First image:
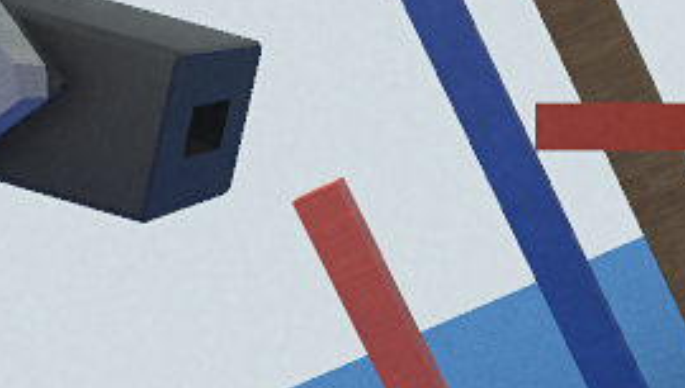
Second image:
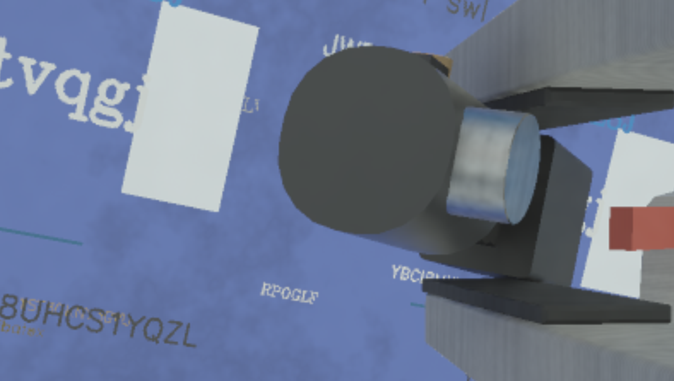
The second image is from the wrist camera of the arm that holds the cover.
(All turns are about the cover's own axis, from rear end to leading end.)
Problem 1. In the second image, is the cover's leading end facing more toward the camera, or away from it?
Away
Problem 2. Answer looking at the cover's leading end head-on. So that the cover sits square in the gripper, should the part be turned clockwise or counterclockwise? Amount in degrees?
Clockwise, 8 degrees
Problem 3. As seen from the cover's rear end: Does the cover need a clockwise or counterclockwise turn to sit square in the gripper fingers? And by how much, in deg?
Counterclockwise, 8 degrees
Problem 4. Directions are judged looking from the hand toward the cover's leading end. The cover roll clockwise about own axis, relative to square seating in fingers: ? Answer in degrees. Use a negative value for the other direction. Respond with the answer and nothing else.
8
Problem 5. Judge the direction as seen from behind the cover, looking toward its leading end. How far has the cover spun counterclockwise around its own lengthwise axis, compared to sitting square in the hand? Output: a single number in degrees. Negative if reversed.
-8
